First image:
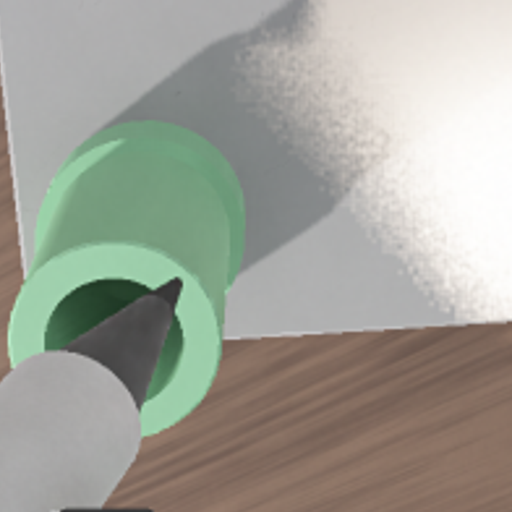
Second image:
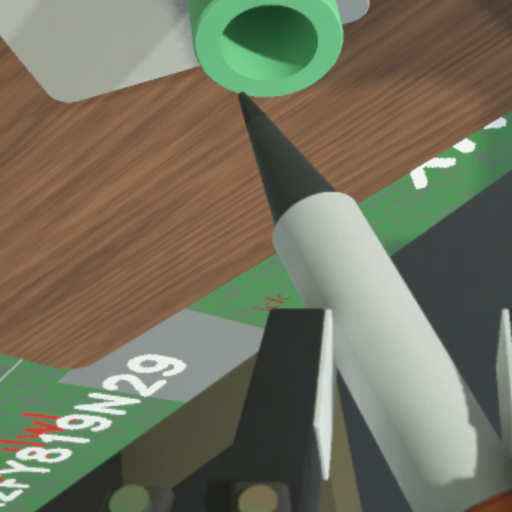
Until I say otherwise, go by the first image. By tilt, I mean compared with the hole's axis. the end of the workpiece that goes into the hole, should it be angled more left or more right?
left
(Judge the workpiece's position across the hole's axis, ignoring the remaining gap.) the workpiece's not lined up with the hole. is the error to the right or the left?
to the right
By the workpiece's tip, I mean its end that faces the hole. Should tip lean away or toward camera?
away
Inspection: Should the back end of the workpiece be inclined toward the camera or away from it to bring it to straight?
The back end should be inclined 7° toward the camera.
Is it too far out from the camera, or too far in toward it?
Too far in toward the camera, 10 mm.
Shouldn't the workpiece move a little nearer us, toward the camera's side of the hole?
No
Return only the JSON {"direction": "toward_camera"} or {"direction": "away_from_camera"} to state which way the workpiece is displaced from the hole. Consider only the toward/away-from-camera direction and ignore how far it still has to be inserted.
{"direction": "toward_camera"}
